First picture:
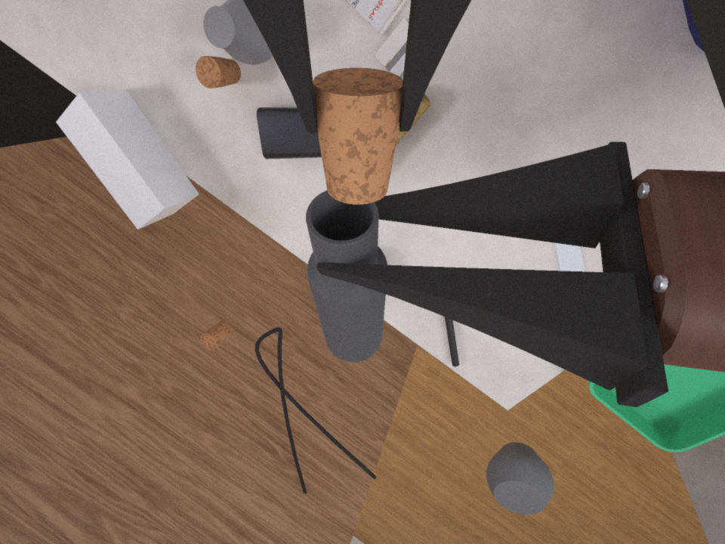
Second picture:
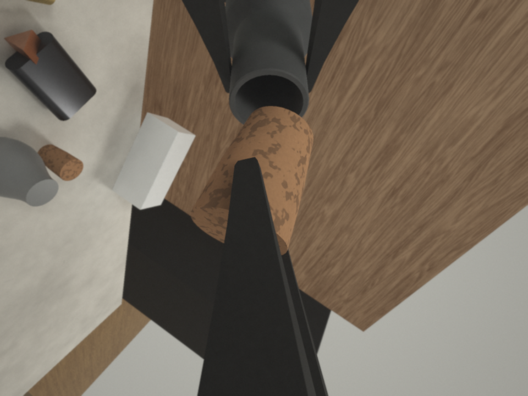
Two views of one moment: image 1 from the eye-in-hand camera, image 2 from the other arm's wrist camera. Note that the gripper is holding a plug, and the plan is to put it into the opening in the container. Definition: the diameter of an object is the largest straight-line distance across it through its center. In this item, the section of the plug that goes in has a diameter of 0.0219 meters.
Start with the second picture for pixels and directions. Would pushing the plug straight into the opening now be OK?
Not yet. Tilt the plug's back end 19 degrees to the right, pivoting on its leading end. Move the plug 3 mm to the left and 6 mm away from the viewer. Then push it straight in.
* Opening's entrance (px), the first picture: [342, 214]
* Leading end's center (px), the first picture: [357, 187]
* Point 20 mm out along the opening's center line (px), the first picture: [338, 175]
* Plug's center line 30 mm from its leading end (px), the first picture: [358, 85]
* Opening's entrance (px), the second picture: [268, 104]
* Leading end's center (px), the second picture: [279, 133]
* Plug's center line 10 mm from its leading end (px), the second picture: [268, 161]
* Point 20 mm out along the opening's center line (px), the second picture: [269, 152]
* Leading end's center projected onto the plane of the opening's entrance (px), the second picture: [278, 87]
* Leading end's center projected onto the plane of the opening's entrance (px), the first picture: [358, 223]
